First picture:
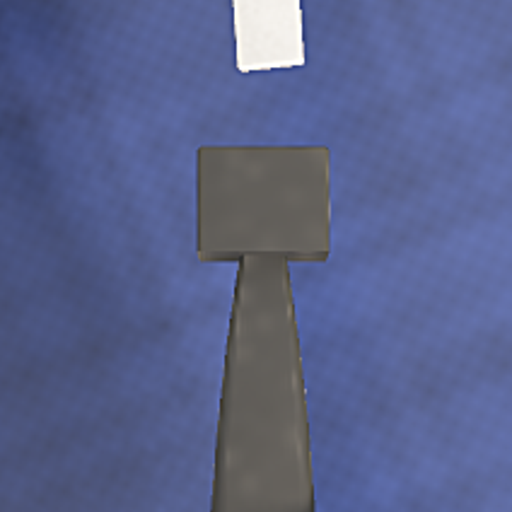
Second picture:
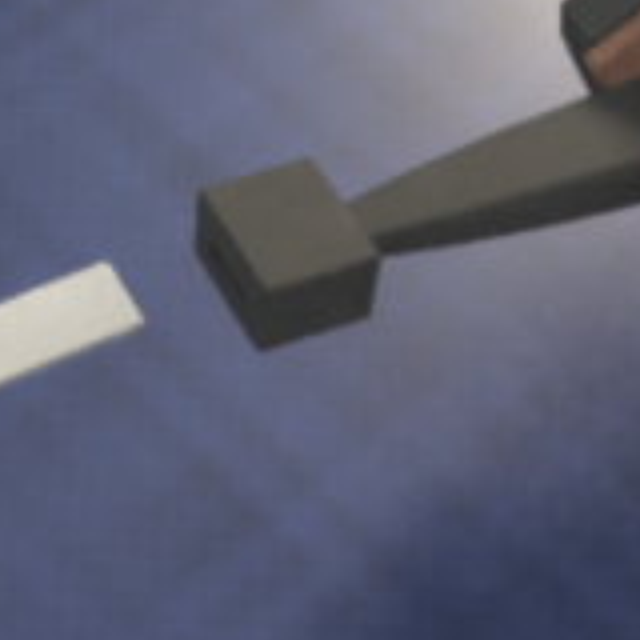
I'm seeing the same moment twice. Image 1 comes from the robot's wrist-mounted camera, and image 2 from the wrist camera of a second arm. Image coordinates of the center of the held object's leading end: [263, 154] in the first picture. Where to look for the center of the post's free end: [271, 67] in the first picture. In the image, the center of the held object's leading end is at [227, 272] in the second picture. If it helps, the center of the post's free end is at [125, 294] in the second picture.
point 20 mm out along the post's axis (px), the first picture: [287, 291]
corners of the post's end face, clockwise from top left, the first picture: [237, 69], [303, 61], [304, 65], [239, 72]
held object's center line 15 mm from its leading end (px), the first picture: [263, 324]
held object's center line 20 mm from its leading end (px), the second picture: [469, 195]
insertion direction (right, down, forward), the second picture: [-0.89, 0.40, -0.21]
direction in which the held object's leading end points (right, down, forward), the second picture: [-0.92, 0.32, -0.21]
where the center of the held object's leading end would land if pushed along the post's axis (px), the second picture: [133, 310]
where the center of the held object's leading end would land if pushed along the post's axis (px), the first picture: [257, 70]

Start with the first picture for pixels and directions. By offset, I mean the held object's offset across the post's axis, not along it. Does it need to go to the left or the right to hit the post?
right

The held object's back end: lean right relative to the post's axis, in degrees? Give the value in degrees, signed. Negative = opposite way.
-4

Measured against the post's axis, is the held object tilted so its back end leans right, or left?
left

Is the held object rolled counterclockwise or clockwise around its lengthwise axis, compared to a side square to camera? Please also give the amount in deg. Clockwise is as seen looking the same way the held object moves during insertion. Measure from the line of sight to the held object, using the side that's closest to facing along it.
0 degrees

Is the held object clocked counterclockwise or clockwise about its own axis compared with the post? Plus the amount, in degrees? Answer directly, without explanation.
9 degrees clockwise

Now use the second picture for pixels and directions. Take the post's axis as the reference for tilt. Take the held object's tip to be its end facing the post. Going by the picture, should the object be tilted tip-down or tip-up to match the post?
tip-down

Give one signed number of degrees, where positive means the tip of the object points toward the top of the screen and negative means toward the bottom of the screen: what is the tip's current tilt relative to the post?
5
